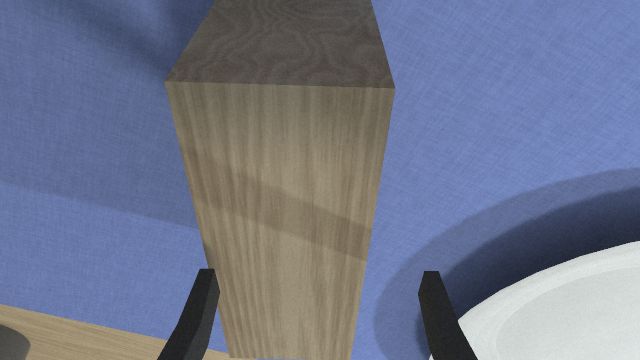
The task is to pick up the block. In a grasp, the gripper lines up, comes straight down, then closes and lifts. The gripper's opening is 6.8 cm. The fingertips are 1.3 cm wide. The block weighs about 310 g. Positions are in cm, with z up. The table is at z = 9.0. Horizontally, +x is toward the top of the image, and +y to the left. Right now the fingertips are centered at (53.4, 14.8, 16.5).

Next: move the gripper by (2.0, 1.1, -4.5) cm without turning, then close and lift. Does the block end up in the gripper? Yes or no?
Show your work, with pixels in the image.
Open fingertips: (204, 151) and (380, 153)
Their height above the table: 3.0 cm
Way in: clear.
The fingers overlap it by 3.9 cm from their tips.
Width at the pads: 5.4 cm
Once gripped, the pads press on it head-on.
Weight: about 310 g
Center of mass: (292, 197), 2.0 cm horizontally from the middle of where it's gripped
The pads can hold that.
Answer: Yes

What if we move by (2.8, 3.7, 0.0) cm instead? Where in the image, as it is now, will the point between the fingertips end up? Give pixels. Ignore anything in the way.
(190, 223)

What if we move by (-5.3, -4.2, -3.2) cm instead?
(407, 292)

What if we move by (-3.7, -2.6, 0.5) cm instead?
(387, 350)

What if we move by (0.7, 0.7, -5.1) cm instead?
(304, 170)
